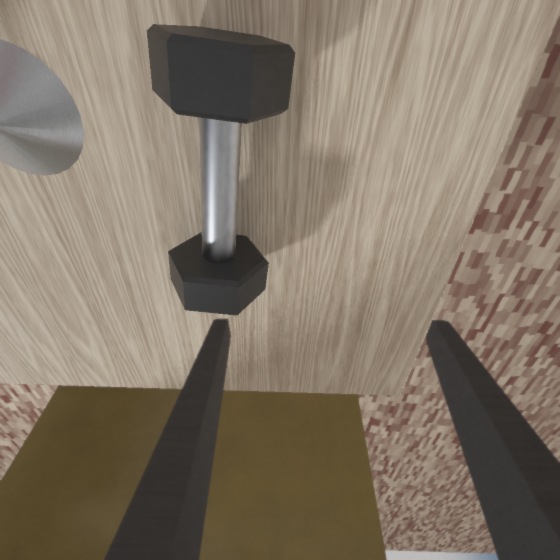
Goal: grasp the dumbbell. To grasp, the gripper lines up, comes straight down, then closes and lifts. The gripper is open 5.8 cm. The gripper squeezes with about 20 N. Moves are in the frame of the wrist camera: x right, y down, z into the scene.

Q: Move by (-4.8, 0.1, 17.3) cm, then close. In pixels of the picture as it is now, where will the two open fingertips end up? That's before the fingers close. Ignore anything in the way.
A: (200, 298) and (273, 299)

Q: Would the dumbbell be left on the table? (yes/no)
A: yes

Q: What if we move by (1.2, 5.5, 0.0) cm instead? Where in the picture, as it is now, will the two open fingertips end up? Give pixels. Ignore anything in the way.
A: (269, 512) and (469, 516)

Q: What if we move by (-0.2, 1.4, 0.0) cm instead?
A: (222, 373) and (421, 375)
